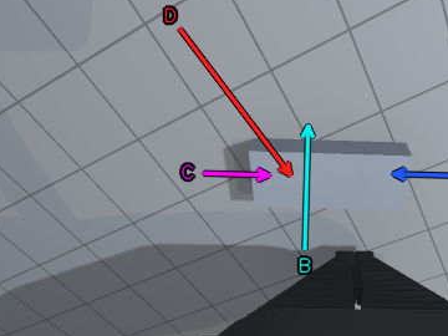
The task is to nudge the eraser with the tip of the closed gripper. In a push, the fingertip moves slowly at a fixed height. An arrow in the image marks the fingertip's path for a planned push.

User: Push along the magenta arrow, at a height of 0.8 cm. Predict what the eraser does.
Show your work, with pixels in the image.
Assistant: The push goes from (204, 173) to (268, 175).
In the image, it goes mostly right.
The center of mass is at (330, 174).
The push's line passes through the center of mass.
Pushing right, through the center of mass, slides it with almost no turn.
Answer: It slides along with almost no turn.
